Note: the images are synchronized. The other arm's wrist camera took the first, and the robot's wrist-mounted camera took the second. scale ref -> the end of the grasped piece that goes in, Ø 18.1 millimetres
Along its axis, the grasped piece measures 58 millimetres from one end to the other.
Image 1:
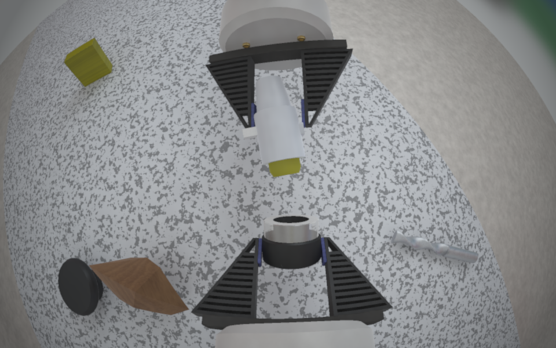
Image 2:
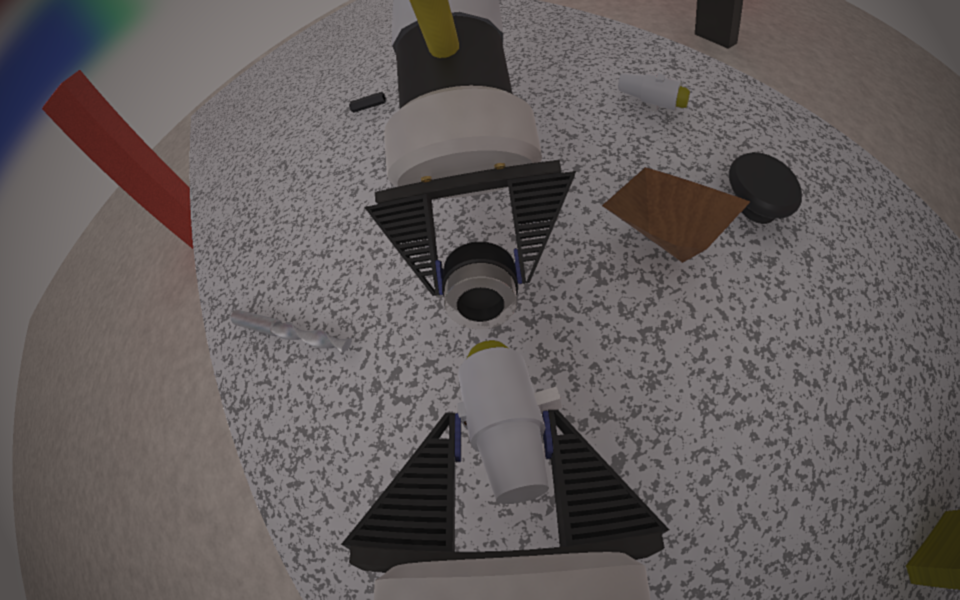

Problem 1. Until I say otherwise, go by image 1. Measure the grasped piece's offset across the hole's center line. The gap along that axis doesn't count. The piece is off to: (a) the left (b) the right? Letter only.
a
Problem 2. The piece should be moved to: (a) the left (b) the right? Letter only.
b
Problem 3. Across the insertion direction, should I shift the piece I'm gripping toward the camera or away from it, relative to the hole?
I should shift it toward the camera.
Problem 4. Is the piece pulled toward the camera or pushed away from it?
pushed
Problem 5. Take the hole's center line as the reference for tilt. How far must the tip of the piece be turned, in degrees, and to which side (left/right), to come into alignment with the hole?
8.9 degrees, left
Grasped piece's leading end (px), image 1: (286, 175)
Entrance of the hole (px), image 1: (291, 219)
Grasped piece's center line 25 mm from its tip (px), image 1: (278, 132)
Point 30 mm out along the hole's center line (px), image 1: (289, 166)
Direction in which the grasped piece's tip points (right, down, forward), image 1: [0.18, 0.98, -0.02]
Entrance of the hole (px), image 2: (480, 305)
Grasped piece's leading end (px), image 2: (487, 353)
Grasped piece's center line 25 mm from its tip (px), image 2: (501, 407)
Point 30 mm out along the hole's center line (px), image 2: (482, 360)
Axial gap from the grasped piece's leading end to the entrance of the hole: 25 mm
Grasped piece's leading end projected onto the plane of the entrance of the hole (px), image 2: (485, 307)
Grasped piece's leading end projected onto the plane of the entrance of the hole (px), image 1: (287, 218)
